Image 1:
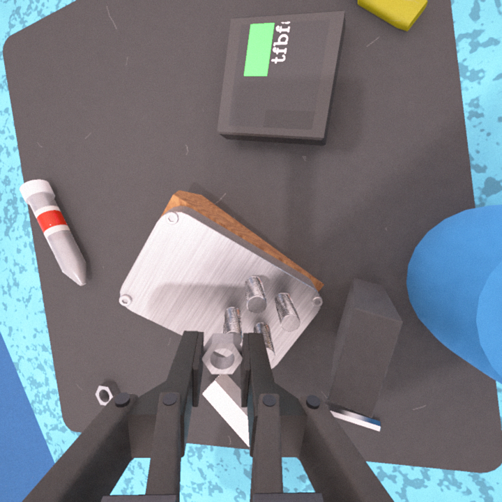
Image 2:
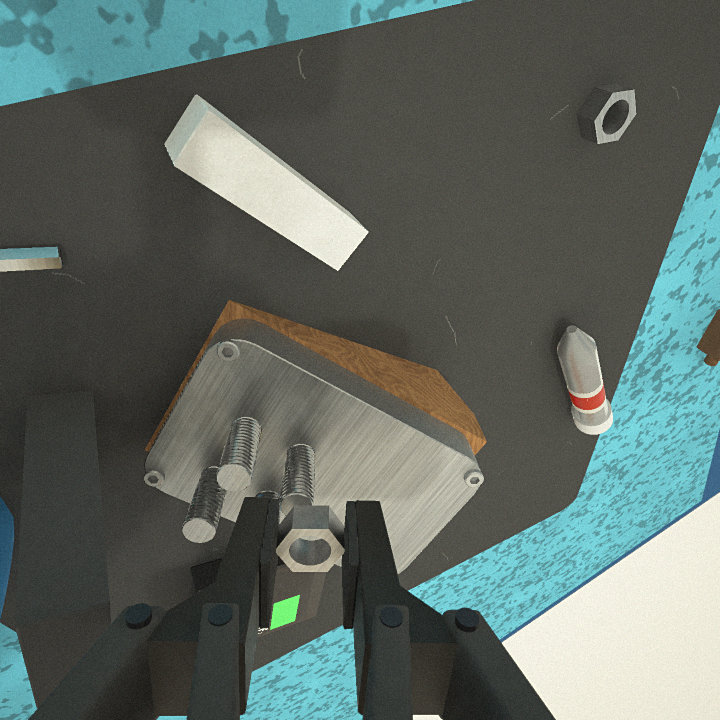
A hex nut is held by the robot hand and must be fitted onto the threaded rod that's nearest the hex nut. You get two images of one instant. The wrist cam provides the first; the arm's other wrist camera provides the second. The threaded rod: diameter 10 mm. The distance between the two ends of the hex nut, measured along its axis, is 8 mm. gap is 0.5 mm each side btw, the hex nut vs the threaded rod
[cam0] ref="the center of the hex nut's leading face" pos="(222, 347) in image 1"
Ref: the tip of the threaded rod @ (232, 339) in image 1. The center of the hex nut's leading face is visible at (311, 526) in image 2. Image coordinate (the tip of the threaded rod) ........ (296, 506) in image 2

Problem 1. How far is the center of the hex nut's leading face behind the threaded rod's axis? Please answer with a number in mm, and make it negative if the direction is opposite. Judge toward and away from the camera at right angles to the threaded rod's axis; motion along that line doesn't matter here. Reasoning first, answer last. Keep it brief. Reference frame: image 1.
Image 1: leading end at (222, 347), threaded rod at (232, 339)
Image 2: leading end at (311, 526), threaded rod at (296, 506)
Let g be the gap along the axis, d the offset away from image 1's camera, and s the offset to the right in image 1
s ≈ -4.5 mm
In image 1 it looks 3.6 mm out along the axis: 0.58 g + 0.81 d + 0.02 s = 3.6
In image 2 it looks 4.9 mm out along the axis: 0.67 g - 0.74 d + 0.05 s = 4.9
Solving: g = 7.1 mm, d = -0.5 mm
Final answer: -0.5
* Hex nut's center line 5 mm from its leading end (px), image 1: (222, 354)
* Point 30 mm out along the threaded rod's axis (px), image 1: (232, 384)
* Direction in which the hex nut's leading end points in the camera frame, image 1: [-0.06, -0.29, 0.96]
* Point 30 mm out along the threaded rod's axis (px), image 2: (288, 596)
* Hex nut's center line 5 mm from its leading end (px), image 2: (310, 540)
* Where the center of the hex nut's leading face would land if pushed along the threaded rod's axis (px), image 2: (312, 508)
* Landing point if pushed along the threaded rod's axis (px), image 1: (223, 338)
